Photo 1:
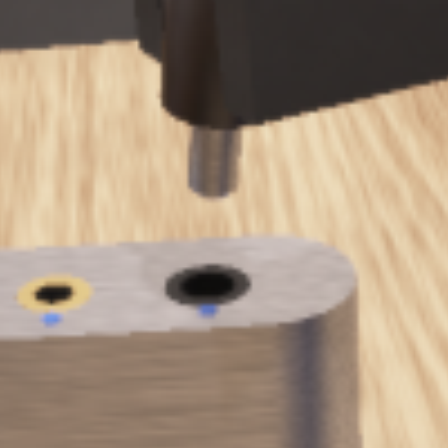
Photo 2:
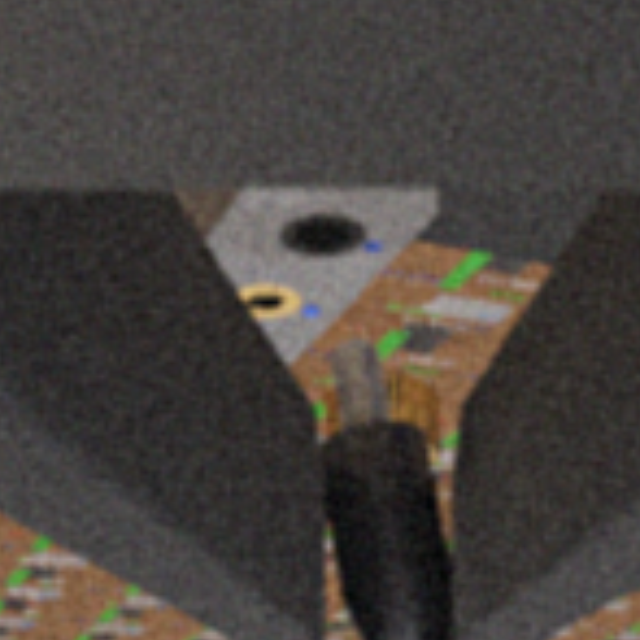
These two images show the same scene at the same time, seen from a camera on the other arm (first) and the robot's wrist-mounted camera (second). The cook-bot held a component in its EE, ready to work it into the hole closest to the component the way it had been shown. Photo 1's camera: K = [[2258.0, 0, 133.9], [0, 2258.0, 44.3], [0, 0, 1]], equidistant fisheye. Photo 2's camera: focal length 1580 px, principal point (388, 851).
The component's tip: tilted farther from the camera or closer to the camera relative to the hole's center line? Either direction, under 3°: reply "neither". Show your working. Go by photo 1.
Tip at (212, 190)
10 mm back along its center line: (217, 108)
If it were straight, that would be at (207, 104)
The difference has a component of 4.0 px closer to the camera
At about 3.92 px/mm, that's 4.0 / 3.92 = 1.0 mm
Its tail end leans asin(1.0 / 10) = 6° that way, so its tip points farther from the camera
=> Farther
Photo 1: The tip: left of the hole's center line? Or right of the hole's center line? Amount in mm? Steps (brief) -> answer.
Tip at (212, 190), hole at (207, 285)
Gap along the axis ≈ 12.9 mm
Pushed straight in, it lands at (219, 296)
Its miss has a component of 11.1 px right
Scale that way ≈ 9.15 px/mm
Offset = 11.1 / 9.15 = 1.2 mm
=> Right, 1.2 mm
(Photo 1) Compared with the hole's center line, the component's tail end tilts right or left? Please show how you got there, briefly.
Tip at (212, 190)
10 mm back along its center line: (217, 108)
If it were straight, that would be at (207, 104)
The difference has a component of 9.8 px right
At about 9.59 px/mm, that's 9.8 / 9.59 = 1.0 mm
Its tail end leans asin(1.0 / 10) = 6° that way, so its tip points left
=> Right
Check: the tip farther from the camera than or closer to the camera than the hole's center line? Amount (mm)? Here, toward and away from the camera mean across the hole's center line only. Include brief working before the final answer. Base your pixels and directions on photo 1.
Photo 1: tip at (212, 190), hole at (207, 285)
Photo 2: tip at (353, 349), hole at (323, 235)
Let g be the gap along the axis, d the offset away from photo 1's camera, and s the offset to the right in photo 1
s ≈ 1.2 mm
In photo 1 it looks 10.1 mm out along the axis: 0.88 g + 0.48 d = 10.1
In photo 2 it looks 2.8 mm across the axis (right is positive): -0.92 d + 0.4 s = 2.8
Solving: g = 12.9 mm, d = -2.5 mm
=> Closer, 2.5 mm
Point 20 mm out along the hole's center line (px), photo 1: (196, 120)
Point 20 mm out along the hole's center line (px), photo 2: (329, 414)
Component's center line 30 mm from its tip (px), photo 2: (402, 615)
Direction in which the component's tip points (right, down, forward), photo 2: [-0.17, -0.97, 0.15]
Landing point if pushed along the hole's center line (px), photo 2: (349, 234)
